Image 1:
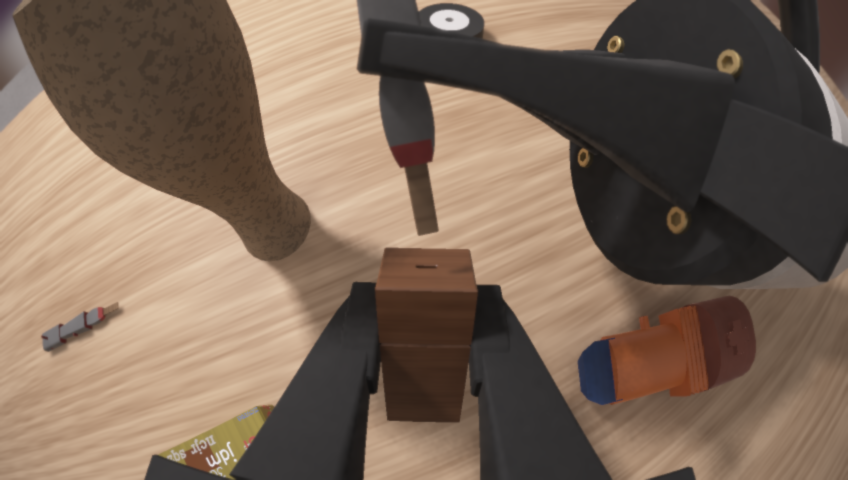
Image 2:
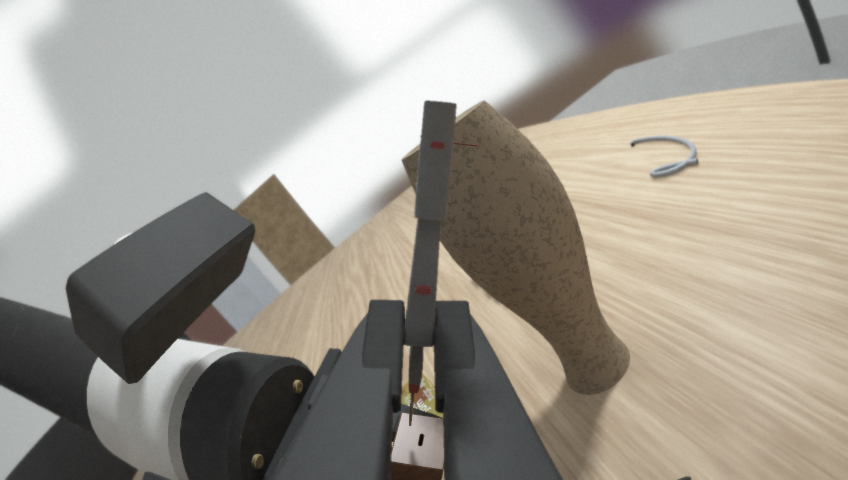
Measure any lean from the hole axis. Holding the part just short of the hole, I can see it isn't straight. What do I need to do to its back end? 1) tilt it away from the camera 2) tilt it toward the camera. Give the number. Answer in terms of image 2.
2

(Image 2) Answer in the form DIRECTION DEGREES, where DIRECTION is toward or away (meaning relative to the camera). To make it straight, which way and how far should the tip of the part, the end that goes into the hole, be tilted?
away 10

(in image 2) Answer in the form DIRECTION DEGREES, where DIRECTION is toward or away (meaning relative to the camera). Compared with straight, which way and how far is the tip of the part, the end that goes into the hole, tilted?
toward 10

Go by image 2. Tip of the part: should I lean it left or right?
Right.

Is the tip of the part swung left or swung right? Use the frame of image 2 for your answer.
It's swung left.

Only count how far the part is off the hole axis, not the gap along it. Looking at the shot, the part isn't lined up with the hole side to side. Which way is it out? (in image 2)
Left

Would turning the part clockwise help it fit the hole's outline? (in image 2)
Yes.
